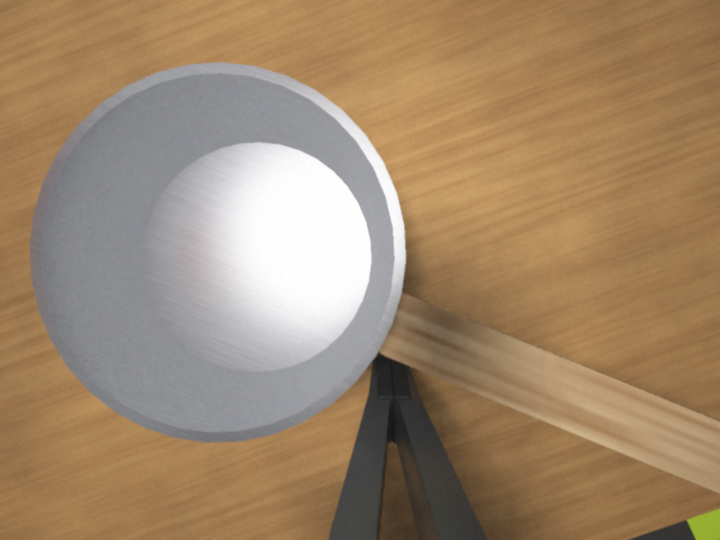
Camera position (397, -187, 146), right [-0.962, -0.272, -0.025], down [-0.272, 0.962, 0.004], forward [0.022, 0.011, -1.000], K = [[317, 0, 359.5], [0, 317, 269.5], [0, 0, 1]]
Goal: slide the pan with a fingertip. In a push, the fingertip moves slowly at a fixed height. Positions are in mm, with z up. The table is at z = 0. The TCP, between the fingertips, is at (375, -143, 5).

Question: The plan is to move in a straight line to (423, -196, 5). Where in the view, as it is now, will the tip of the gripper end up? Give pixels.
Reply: (318, 232)

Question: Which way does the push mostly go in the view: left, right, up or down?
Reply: up

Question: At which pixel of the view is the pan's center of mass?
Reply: (273, 267)

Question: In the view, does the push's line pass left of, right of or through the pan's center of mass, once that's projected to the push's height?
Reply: Right of it

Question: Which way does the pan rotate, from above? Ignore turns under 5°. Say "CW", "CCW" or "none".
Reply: CCW
